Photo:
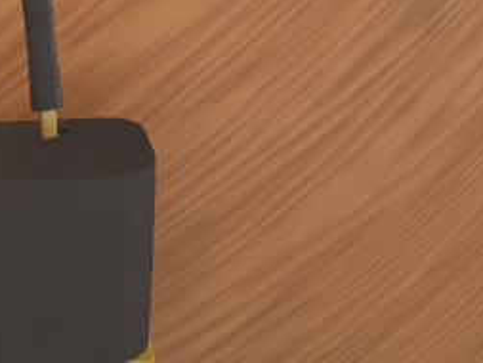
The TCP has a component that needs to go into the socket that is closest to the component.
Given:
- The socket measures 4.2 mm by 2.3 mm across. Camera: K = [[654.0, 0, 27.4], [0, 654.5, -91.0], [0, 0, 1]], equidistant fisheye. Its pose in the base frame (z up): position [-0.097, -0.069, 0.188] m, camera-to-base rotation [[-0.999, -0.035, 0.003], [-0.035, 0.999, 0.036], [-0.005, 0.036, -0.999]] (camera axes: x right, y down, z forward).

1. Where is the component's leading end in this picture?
x=49, y=136

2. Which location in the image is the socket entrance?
x=59, y=131

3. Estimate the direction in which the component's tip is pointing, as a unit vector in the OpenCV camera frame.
[0.09, 0.99, 0.11]

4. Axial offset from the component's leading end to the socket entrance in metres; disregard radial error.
0.0026 m

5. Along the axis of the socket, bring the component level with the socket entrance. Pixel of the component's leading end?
x=50, y=146

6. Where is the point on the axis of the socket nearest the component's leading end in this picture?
x=58, y=121

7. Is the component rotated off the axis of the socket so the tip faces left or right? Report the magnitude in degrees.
3° right

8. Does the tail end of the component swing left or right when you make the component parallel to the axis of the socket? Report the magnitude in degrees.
3° right

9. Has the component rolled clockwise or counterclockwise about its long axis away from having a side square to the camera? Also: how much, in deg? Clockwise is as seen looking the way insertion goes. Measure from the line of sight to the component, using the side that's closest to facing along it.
Unclear from this view: somewhere between 20° clockwise and 37° counterclockwise. A closer look or another angle would help.

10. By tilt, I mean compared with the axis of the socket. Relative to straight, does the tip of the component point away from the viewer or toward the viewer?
away

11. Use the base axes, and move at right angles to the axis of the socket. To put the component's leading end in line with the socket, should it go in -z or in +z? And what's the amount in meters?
0.0097 m -z

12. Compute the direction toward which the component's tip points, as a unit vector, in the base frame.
[-0.13, 0.99, -0.07]

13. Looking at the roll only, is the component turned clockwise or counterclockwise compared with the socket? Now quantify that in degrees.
Unclear from this view: probably between 27° clockwise and 30° counterclockwise. I'd look again from closer, or from another side.

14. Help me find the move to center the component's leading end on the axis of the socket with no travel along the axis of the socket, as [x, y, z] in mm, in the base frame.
[-2.5, -0.2, -9.7]

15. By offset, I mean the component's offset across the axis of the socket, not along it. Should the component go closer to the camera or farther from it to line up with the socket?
Farther

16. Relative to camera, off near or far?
Near

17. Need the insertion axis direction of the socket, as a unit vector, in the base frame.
[-0.07, 1.00, 0.00]

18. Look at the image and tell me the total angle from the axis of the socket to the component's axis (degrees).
5
